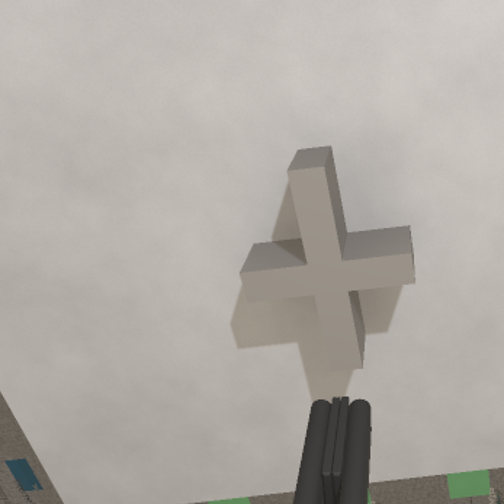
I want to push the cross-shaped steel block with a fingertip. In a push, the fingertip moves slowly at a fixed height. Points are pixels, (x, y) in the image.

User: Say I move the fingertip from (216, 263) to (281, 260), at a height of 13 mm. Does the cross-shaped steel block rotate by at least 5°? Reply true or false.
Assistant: false
